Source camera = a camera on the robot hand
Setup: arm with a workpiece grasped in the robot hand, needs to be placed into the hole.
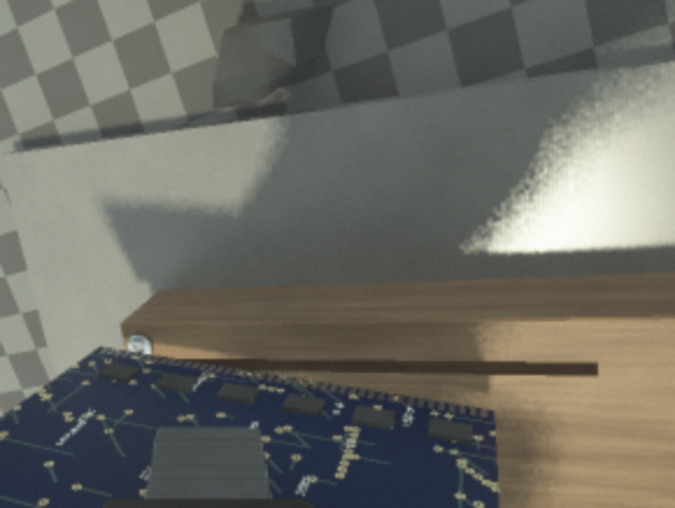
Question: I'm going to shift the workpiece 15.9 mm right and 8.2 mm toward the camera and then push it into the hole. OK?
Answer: No. Tilt the workpiece's back end 4° away from the camera, pivoting on its leading end. Turn it 9° counterclockwise, as seen from its back end. Then make that move, and slide it straight in.
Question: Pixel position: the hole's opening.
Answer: [361, 366]
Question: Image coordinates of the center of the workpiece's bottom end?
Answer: [276, 377]
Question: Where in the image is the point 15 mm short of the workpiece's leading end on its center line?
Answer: [257, 407]
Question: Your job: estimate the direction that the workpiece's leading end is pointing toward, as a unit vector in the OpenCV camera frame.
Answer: [0.36, -0.27, 0.89]
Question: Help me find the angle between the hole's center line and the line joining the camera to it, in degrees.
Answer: 29
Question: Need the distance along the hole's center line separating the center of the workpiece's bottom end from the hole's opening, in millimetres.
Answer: 6.1
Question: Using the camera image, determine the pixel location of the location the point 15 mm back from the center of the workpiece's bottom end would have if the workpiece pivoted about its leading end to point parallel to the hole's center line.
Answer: [257, 412]
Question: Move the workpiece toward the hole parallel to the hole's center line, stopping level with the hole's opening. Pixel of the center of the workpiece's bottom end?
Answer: [283, 365]
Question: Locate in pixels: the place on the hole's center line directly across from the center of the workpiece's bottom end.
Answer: [357, 379]
